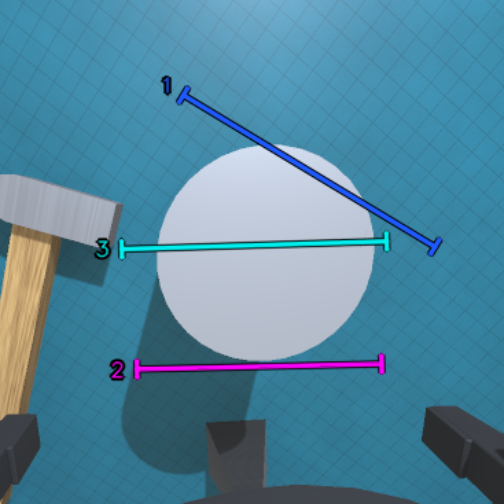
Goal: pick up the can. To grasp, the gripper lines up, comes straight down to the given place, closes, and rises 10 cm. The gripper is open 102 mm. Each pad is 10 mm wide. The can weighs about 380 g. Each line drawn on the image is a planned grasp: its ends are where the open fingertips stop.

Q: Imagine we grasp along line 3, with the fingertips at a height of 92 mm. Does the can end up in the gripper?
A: Yes.
